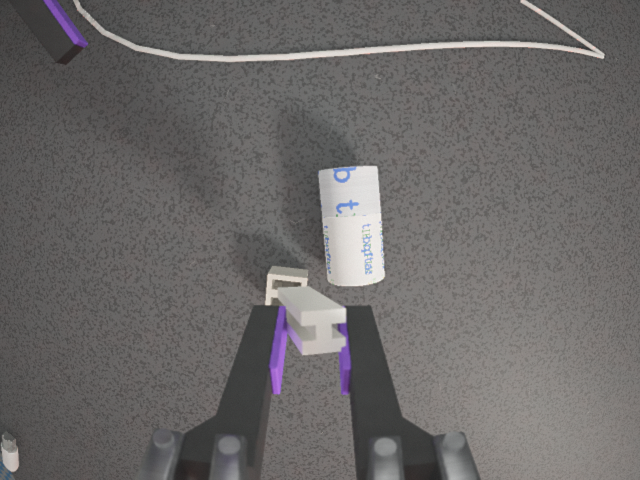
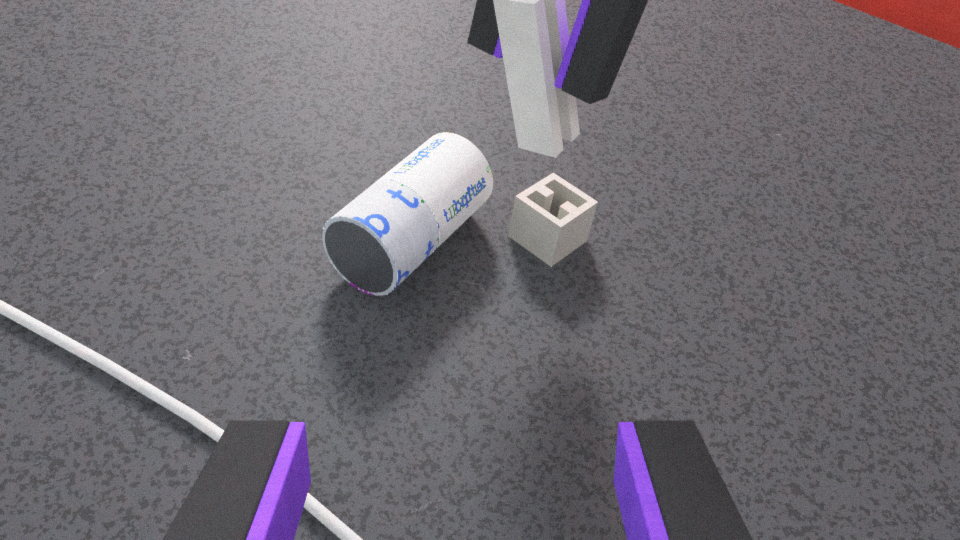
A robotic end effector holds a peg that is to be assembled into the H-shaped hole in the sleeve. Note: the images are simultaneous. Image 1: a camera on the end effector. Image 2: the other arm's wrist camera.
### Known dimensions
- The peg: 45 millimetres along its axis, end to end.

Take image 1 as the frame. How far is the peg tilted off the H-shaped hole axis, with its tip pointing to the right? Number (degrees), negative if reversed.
-12.6
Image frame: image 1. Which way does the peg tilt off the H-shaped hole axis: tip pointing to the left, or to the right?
left
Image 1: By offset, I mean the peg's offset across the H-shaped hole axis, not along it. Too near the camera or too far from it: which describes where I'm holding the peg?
Too near the camera.
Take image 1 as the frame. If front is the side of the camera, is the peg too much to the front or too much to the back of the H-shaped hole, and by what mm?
Too much to the front, 4 mm.
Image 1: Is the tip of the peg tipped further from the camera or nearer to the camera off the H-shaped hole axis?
further
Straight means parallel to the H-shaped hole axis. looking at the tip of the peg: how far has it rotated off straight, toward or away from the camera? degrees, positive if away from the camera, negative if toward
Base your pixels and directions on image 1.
+11.3°
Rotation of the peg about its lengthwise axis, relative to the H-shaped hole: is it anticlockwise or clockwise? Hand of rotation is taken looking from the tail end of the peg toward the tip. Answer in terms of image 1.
anticlockwise
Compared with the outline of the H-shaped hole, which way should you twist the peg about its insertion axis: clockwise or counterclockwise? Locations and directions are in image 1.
Twist it clockwise.
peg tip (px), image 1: (293,302)
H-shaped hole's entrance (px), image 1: (285,294)
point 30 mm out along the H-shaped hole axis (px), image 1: (278,318)
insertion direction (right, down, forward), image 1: [0.00, -0.15, 0.99]
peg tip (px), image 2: (549,140)
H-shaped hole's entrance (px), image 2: (556,199)
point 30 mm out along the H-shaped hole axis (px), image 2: (576,115)
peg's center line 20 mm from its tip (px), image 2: (540,77)
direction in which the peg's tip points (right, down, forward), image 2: [0.17, 0.73, 0.66]
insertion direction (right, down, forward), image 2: [-0.11, 0.70, 0.70]
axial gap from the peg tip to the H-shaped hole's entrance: 20 mm
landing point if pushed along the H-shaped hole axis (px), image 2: (537,196)
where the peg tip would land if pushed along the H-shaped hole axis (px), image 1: (296,288)
